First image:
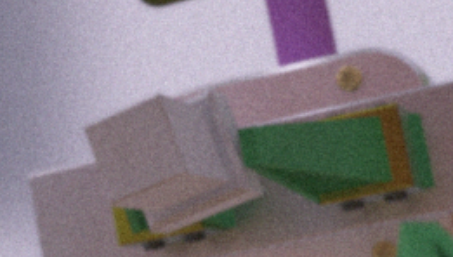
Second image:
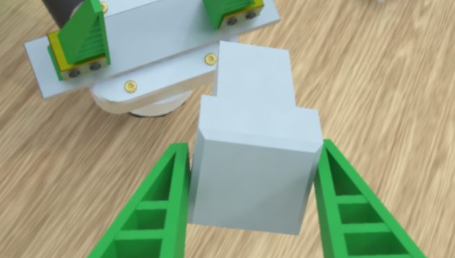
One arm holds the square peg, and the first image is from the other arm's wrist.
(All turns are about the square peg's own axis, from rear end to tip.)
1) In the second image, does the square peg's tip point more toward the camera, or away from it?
away
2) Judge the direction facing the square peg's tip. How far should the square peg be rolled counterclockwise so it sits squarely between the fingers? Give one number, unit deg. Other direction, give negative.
-10
